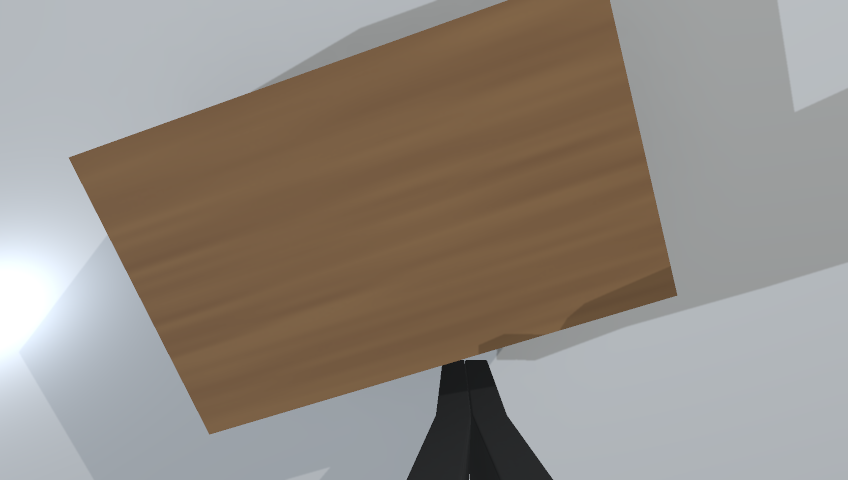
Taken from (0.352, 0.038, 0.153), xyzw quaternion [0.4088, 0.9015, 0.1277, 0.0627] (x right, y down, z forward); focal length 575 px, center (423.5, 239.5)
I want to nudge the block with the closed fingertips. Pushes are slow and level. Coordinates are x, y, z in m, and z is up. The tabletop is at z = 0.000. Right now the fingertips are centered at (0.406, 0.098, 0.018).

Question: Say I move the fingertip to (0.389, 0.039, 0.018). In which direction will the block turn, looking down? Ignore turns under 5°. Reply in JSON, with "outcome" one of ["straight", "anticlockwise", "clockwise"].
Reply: {"outcome": "clockwise"}

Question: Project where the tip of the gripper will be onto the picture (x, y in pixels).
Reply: (331, 197)

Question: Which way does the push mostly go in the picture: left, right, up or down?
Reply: up

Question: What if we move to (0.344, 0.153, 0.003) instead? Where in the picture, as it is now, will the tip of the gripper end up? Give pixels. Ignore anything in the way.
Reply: (751, 328)

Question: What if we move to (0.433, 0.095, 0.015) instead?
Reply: (392, 442)
